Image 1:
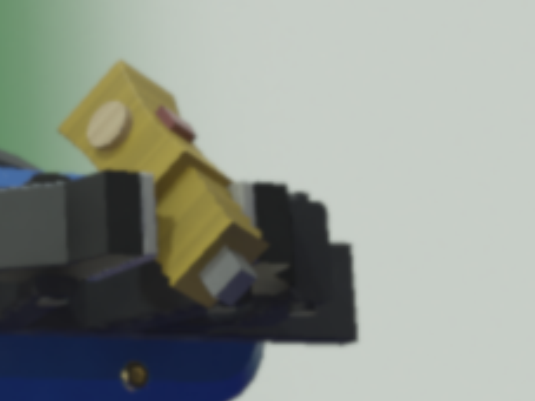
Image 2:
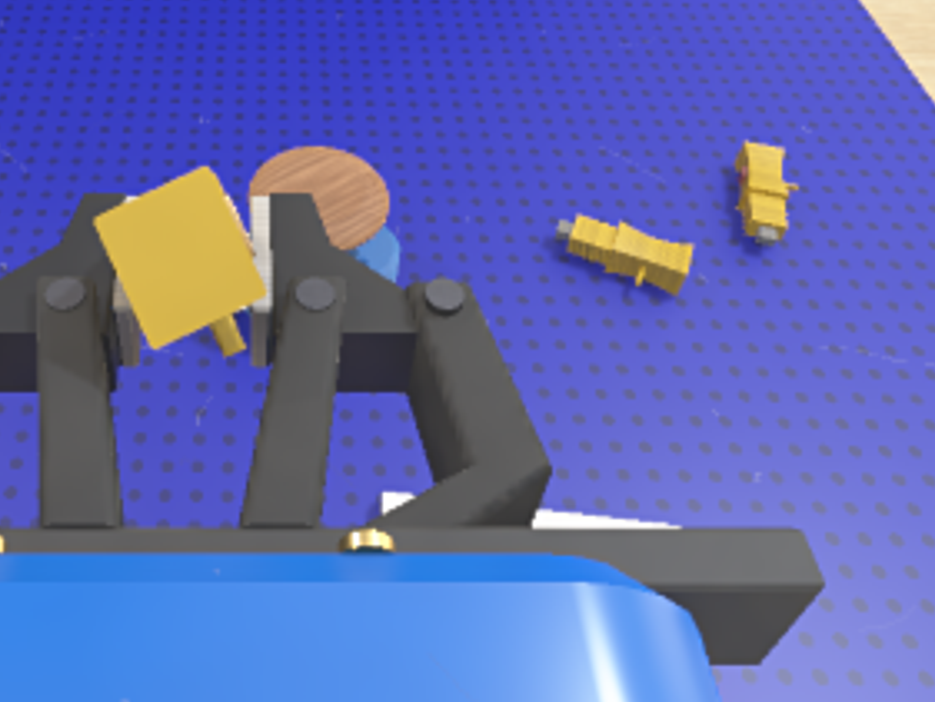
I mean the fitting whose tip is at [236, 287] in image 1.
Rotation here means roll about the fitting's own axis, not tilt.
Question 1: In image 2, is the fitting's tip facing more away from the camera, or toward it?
away
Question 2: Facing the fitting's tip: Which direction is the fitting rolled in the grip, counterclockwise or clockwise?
clockwise
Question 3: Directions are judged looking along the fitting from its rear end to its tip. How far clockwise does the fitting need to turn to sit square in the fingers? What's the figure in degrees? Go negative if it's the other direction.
25.2
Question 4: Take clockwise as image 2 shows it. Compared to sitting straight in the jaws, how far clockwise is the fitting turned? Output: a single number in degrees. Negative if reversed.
-25.2
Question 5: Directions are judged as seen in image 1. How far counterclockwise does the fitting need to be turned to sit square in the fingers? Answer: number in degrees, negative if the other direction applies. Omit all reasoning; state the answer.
25.2
